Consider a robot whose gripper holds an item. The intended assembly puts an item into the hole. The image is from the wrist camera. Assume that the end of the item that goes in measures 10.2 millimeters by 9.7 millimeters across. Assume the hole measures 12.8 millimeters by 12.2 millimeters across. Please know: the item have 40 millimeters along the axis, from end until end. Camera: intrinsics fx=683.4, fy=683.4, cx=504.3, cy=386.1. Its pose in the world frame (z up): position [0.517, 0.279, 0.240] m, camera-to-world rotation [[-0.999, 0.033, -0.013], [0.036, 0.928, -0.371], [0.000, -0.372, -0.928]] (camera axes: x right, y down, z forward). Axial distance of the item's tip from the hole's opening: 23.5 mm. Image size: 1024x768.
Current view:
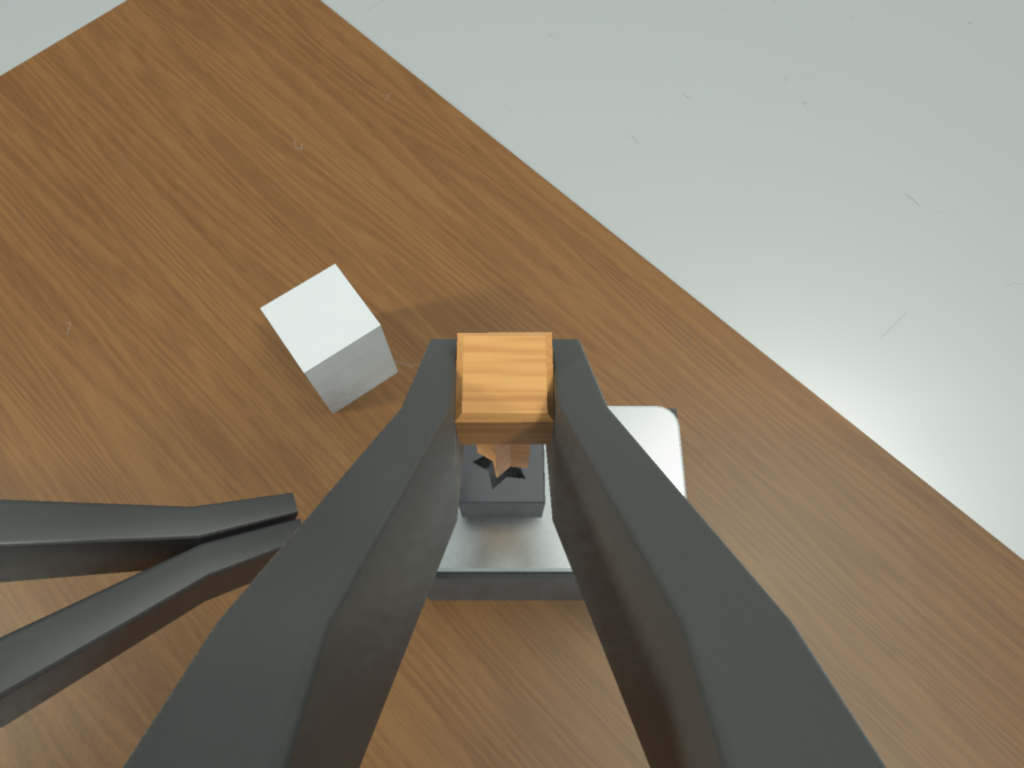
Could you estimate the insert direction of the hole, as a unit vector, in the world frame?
[0.00, 0.00, -1.00]

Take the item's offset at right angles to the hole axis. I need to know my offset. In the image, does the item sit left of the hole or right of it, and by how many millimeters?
Right of it, 0.8 mm

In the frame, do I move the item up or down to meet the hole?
up

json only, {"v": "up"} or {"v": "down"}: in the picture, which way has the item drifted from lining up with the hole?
{"v": "down"}

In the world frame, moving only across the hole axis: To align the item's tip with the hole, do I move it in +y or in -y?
-y

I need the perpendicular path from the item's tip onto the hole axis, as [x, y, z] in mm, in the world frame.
[0.7, -4.6, 0.0]

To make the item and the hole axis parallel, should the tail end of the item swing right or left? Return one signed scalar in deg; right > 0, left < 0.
0

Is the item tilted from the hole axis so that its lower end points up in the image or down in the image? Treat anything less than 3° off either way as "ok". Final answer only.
ok
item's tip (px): (505, 452)
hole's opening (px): (501, 462)
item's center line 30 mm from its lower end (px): (504, 397)
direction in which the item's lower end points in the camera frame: [0.00, 0.37, 0.93]
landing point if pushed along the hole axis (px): (505, 481)
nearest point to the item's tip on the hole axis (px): (501, 429)
